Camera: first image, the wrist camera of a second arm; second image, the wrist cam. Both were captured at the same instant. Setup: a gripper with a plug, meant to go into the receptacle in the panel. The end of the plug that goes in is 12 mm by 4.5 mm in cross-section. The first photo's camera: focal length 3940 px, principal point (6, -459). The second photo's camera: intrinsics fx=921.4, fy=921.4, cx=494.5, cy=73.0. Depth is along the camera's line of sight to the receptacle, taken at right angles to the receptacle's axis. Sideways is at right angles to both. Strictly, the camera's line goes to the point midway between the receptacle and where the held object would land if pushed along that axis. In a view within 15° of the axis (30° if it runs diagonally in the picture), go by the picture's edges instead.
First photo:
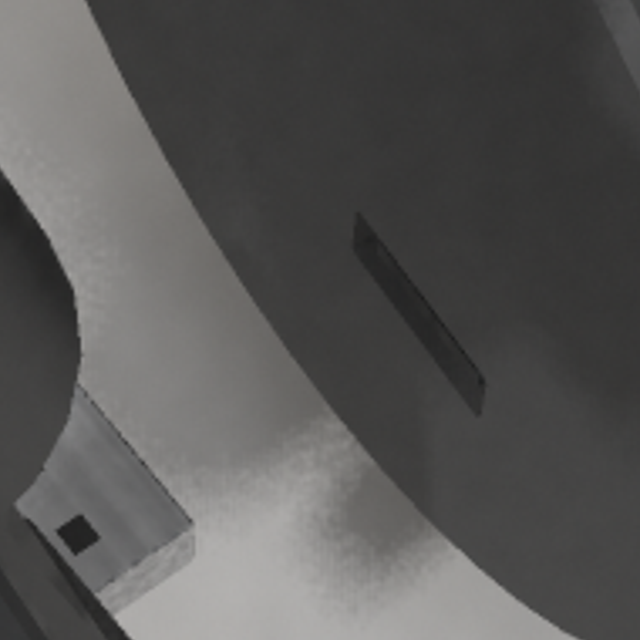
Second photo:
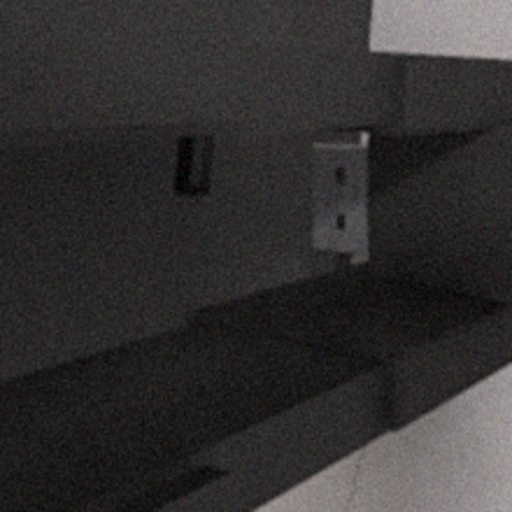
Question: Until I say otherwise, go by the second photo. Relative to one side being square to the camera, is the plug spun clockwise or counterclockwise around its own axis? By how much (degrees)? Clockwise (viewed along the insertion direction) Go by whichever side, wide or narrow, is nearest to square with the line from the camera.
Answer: 8° counterclockwise

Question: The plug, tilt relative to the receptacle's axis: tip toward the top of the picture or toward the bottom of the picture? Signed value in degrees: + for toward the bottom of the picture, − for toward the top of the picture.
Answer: 4

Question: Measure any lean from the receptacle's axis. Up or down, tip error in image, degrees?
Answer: Down 4°

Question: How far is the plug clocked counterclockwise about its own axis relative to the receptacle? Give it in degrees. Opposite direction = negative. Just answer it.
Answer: 3

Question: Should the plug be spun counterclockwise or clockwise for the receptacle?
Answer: Clockwise

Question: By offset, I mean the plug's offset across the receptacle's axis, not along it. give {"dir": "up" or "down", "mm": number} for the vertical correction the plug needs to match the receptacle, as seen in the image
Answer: {"dir": "up", "mm": 2.8}

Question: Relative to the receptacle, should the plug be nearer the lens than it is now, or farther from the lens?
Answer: Nearer

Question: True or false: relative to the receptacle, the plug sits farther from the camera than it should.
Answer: True

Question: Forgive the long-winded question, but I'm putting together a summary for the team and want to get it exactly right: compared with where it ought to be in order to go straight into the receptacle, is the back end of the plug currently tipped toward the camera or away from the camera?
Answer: Toward
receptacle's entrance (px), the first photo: (417, 313)
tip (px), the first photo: (131, 464)
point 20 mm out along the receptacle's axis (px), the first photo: (115, 492)
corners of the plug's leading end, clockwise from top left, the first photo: (68, 369), (196, 523), (195, 561), (69, 408)
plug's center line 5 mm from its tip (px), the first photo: (60, 512)
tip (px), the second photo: (327, 195)
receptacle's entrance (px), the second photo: (195, 147)
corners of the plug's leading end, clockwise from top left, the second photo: (311, 146), (342, 144), (342, 243), (311, 247)
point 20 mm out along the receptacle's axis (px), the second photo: (287, 162)
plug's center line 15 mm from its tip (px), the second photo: (408, 201)
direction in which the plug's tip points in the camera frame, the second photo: [-0.72, 0.04, 0.69]
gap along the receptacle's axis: 16.1 mm
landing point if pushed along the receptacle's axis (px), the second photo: (253, 180)
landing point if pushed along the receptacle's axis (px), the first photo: (365, 327)

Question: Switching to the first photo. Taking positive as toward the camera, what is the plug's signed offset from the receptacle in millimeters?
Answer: -9.6 mm

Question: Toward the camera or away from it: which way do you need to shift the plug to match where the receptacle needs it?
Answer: Toward
